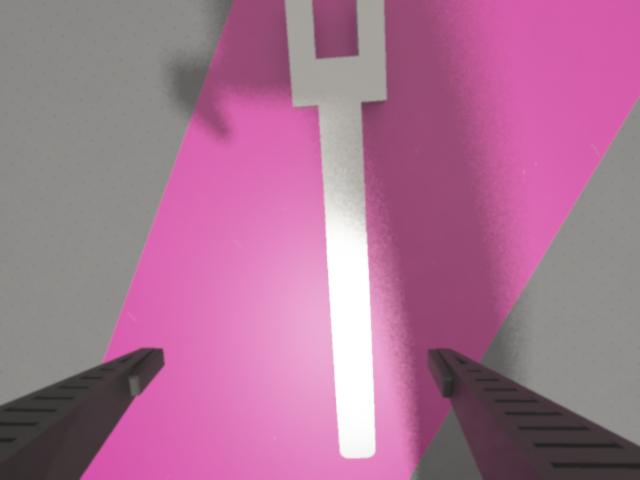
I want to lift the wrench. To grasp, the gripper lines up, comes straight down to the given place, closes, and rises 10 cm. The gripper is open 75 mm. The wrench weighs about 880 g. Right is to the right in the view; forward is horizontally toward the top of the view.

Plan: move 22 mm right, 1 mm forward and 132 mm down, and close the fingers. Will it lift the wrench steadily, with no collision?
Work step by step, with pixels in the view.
Open fingertips: (289, 249) and (406, 249)
Their height above the table: 5 mm
Way in: clear.
The fingers overlap it by 10 mm from their tips.
Width at the pads: 23 mm
Once gripped, the pads press on it head-on.
Weight: about 880 g
Center of mass: (345, 232), 12 mm horizontally from the middle of where it's gripped
The pads can hold that.
Answer: Yes.

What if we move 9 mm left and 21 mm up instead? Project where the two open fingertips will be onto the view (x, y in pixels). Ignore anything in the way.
(87, 402) and (411, 404)

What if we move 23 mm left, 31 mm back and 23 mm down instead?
(138, 401) and (341, 402)

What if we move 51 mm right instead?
(343, 358) and (612, 359)

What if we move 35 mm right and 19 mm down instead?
(291, 328) and (516, 328)
